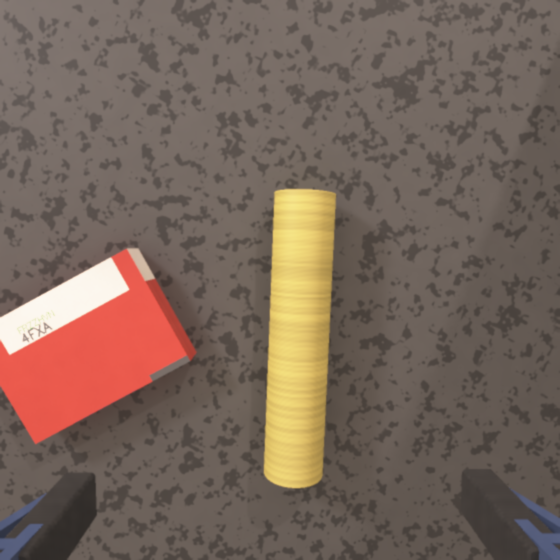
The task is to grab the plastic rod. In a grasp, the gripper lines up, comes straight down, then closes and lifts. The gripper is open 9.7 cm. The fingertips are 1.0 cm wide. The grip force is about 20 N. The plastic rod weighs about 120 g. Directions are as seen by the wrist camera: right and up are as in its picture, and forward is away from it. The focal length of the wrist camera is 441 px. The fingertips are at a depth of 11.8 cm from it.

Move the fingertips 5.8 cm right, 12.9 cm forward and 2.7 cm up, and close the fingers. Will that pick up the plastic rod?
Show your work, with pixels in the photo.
Open fingertips: [296, 333] and [470, 332]
Their height above the table: 1.3 cm
Way in: a finger hits the plastic rod at [297, 351].
Answer: No
